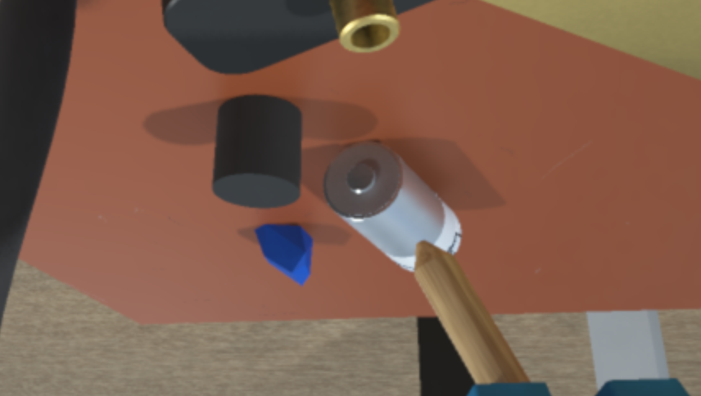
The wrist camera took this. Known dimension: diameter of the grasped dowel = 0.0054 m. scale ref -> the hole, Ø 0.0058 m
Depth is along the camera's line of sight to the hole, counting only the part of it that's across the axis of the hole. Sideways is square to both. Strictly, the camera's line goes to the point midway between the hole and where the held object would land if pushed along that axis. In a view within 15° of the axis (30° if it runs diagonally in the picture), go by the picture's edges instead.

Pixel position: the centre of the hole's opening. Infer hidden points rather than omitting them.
[370, 36]

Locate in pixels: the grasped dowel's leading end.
[420, 242]

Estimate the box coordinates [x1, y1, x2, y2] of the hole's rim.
[350, 23, 390, 48]

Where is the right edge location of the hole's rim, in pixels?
[390, 30]

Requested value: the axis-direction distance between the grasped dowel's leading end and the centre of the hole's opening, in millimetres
31.8 mm

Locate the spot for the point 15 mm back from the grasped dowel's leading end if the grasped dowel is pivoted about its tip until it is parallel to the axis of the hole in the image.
[453, 361]

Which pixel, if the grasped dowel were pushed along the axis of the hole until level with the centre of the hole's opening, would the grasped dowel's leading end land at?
[366, 45]

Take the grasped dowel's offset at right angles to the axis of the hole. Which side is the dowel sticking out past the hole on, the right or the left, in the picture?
left

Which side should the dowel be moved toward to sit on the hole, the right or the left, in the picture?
right

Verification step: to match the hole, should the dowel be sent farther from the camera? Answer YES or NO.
NO

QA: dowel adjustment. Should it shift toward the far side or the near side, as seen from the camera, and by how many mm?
Near side, 2.1 mm

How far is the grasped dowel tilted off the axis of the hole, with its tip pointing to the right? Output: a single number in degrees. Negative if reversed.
-15

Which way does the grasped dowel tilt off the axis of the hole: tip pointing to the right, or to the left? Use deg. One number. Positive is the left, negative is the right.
15

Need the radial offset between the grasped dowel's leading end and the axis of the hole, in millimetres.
2.3 mm
